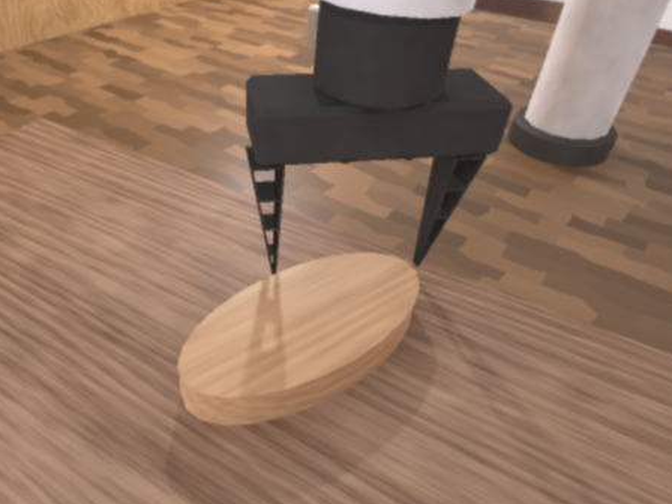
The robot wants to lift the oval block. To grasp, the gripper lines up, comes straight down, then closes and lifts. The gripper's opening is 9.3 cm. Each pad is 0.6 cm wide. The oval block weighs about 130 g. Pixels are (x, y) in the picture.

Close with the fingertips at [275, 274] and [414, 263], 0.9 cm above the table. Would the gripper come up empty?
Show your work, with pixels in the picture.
Way in: clear.
The fingers overlap it by 1.4 cm from their tips.
They only catch its edge, so the first finger pushes it aside.
Answer: Yes.
